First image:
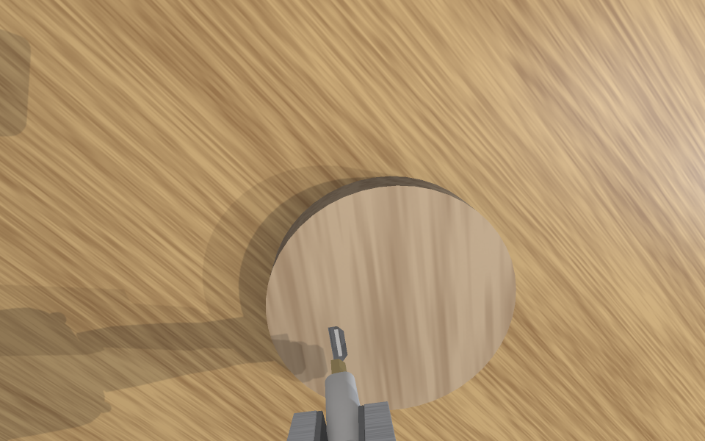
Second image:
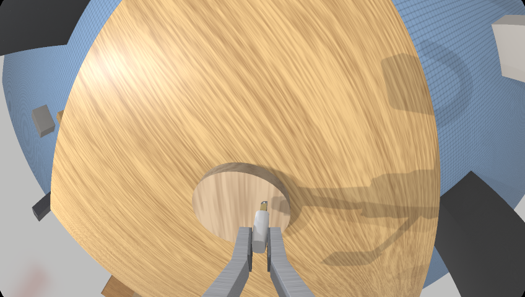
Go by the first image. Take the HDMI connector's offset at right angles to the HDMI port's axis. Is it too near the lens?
No
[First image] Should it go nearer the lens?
Yes
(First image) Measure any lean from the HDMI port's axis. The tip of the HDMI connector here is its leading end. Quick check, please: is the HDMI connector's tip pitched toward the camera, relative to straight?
No
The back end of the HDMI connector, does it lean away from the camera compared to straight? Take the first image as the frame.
No
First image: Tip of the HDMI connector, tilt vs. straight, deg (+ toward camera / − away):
-2°
